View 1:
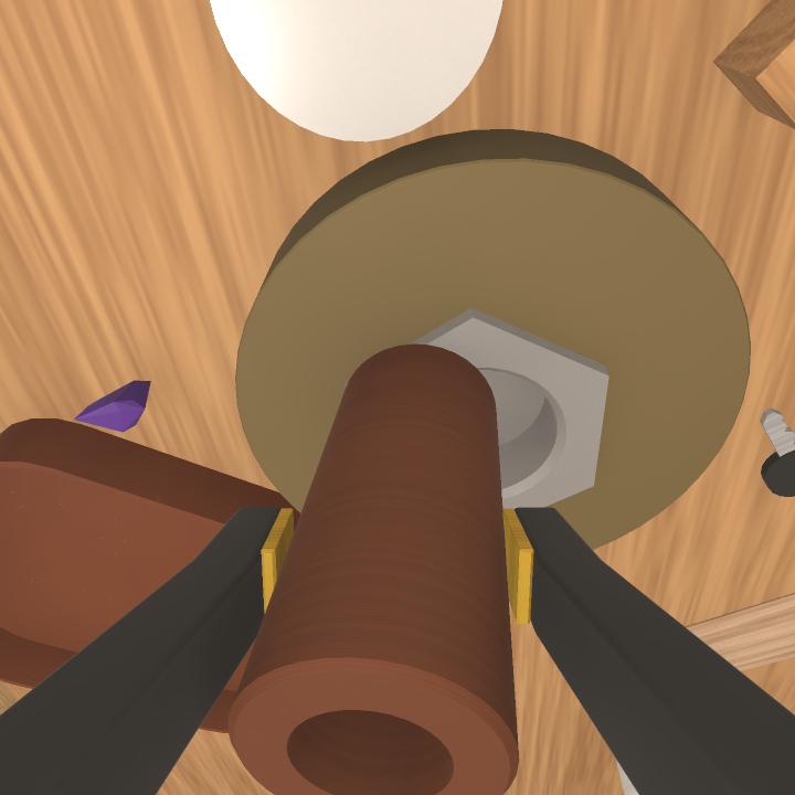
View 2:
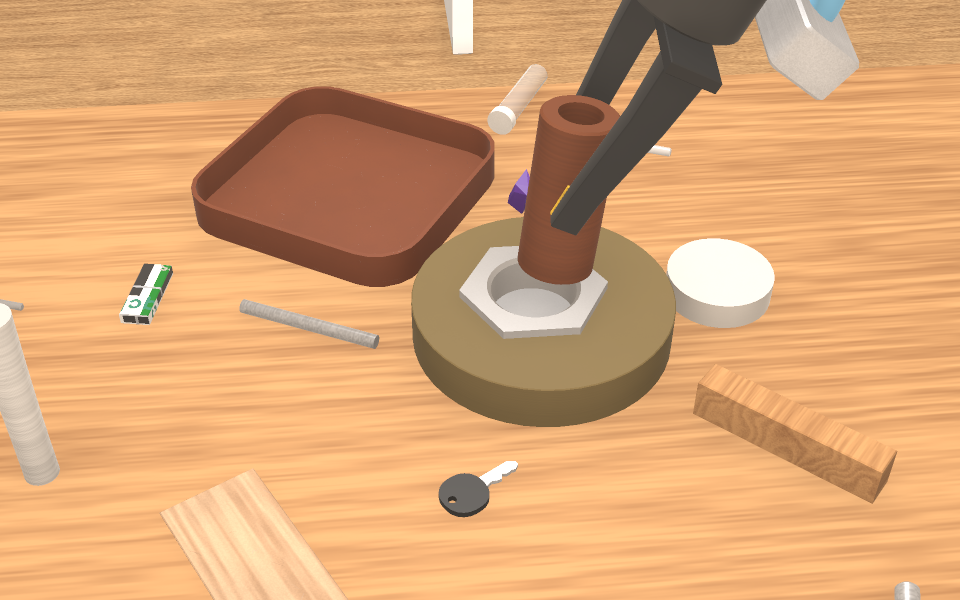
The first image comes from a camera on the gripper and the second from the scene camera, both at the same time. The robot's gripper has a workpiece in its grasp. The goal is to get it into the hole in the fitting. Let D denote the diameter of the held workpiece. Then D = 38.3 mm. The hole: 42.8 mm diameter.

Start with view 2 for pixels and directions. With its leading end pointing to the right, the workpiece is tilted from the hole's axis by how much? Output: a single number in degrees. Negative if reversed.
-6
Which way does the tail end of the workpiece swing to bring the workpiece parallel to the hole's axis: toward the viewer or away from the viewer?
toward
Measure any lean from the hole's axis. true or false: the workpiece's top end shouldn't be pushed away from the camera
true
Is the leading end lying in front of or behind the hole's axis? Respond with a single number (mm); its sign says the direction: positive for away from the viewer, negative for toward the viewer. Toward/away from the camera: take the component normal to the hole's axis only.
16
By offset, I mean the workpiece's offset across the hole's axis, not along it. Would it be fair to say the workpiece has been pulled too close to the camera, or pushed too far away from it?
pushed
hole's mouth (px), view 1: (475, 441)
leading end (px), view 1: (418, 413)
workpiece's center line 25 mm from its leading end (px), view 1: (409, 476)
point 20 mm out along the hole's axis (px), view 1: (482, 497)
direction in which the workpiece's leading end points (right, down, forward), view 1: [0.10, -0.51, 0.85]
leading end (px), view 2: (555, 262)
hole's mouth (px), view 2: (533, 285)
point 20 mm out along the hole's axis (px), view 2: (535, 254)
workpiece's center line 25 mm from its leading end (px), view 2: (562, 220)
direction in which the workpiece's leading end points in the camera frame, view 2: [-0.11, 0.80, 0.59]
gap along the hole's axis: 3 mm
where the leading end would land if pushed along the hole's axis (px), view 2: (554, 266)
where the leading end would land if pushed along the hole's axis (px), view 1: (418, 407)
